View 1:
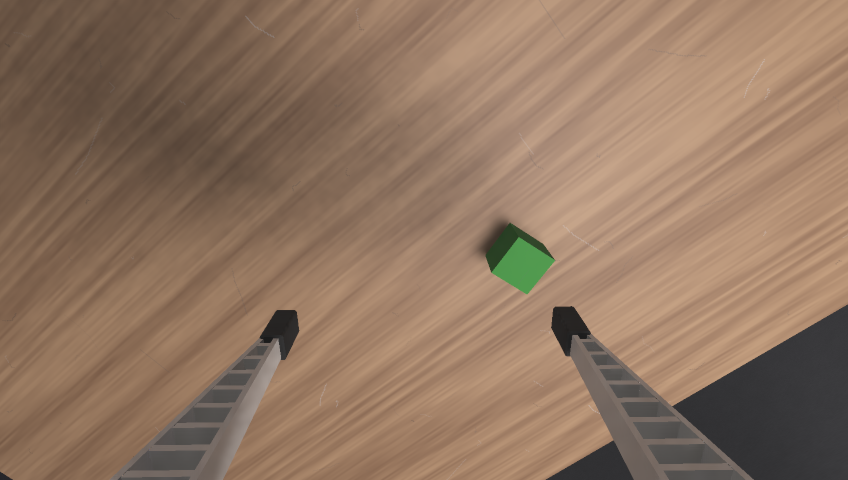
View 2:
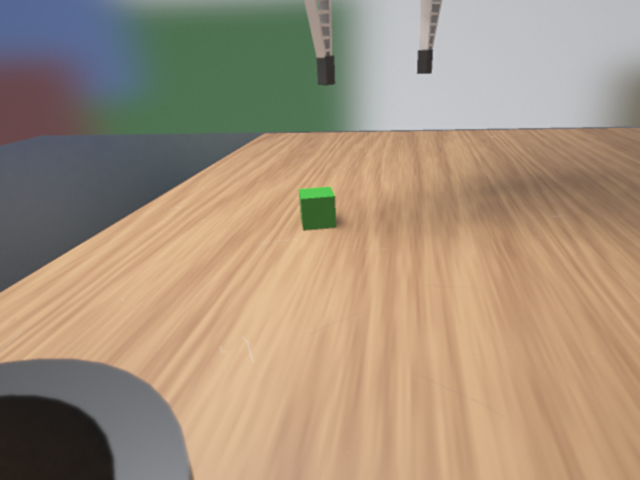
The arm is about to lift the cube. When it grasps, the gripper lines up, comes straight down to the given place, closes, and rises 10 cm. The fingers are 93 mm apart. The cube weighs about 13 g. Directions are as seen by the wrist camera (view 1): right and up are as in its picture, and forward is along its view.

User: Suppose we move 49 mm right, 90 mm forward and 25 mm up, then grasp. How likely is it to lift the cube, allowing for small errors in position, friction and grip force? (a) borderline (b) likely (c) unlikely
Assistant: b
